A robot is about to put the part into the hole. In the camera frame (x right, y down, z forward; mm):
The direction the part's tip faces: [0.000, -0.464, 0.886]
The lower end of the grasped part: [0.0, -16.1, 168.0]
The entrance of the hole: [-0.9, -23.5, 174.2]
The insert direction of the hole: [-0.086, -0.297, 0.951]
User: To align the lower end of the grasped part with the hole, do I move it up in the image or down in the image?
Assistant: Up
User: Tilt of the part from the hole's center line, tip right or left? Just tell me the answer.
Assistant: Right
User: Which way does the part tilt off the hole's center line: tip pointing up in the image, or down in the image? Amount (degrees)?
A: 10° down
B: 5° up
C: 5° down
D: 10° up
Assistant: D
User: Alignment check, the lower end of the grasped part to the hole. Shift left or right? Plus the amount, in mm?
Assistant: 0.2 mm left
